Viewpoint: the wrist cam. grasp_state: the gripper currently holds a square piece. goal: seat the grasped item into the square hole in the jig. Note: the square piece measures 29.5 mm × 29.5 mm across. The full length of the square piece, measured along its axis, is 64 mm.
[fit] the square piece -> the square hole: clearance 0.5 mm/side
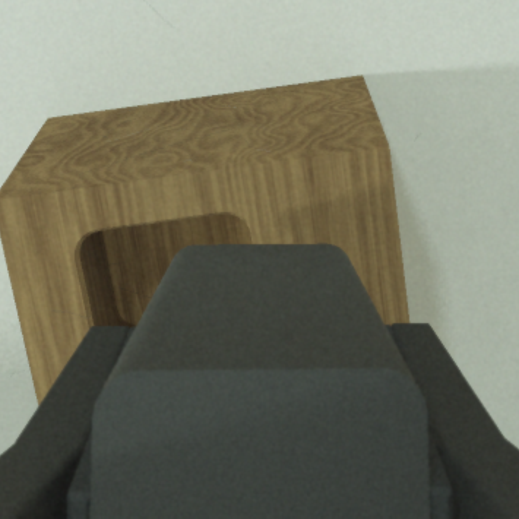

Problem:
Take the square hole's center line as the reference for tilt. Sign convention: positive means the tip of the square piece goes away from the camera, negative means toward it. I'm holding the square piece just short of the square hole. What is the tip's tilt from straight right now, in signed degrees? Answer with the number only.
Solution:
19.2

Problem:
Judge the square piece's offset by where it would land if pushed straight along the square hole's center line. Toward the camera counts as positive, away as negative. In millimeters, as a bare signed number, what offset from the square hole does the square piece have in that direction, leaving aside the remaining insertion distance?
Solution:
4.2

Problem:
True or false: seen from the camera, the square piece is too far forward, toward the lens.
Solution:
True

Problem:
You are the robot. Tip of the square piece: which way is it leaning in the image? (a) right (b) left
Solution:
a

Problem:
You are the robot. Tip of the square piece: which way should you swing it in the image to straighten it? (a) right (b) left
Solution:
b

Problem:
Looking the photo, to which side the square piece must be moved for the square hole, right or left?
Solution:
Left

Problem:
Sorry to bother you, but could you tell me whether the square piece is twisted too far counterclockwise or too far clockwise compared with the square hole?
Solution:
Clockwise

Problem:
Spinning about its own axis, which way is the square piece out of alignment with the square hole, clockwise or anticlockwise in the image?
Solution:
It's out clockwise.

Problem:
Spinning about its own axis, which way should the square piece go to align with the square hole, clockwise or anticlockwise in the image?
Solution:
It should go anticlockwise.
